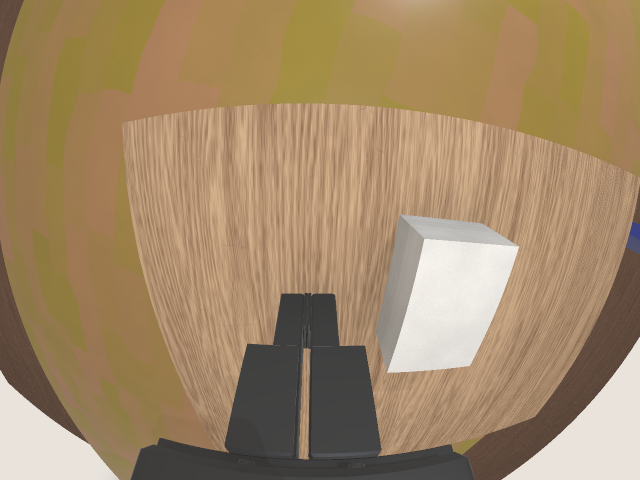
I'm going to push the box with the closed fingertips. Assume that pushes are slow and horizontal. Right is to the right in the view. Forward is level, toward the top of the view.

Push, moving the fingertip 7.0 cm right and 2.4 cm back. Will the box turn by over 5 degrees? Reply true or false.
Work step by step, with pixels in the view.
The push goes from (308, 304) to (416, 331).
In the view, it goes mostly right.
The center of mass is at (440, 296). Projected to the push's height, it's at (434, 287).
The push's line passes below the center of mass.
Pushing right, below the center of mass, turns it counterclockwise.
Answer: true

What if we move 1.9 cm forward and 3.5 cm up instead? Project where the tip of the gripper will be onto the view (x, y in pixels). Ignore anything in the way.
(305, 313)
